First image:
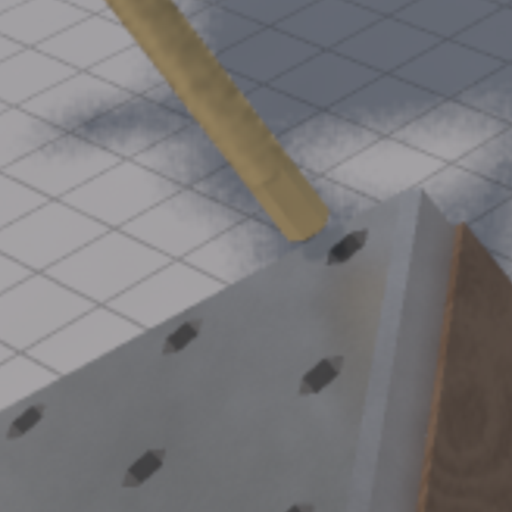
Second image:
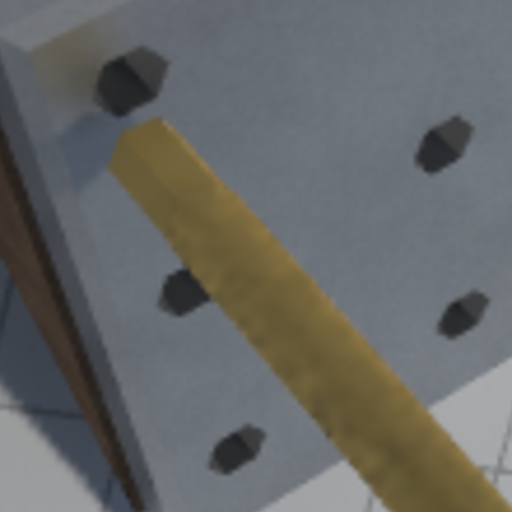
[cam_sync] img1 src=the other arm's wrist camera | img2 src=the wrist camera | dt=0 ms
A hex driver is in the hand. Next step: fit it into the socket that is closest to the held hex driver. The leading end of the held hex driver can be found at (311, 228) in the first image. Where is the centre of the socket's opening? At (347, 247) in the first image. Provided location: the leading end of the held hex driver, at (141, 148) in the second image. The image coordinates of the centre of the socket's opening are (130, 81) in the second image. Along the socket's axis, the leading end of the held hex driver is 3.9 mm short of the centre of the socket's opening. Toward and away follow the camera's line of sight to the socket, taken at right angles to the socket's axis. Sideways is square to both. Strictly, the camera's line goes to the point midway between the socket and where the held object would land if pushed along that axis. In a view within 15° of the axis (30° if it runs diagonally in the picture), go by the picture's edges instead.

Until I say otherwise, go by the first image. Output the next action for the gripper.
Tilt the hex driver's back end 3 deg left, pivoting on its tip. Turn it 5 deg counterclockwise, as seen from its back end. Shift the hex driver 2.0 mm right and 3.0 mm towards the camera. Then guide it straight in.
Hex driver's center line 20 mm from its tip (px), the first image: (219, 107)
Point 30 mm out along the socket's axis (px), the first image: (198, 69)
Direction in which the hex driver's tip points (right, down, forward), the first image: [0.47, 0.69, 0.55]
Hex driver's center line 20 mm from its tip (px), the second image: (272, 301)
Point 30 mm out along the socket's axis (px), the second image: (335, 326)
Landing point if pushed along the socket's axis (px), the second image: (118, 119)
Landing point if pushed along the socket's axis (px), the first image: (329, 249)
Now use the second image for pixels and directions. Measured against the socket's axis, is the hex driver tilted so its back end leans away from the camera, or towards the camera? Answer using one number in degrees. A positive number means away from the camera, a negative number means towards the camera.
-3
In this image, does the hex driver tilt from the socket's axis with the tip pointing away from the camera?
Yes
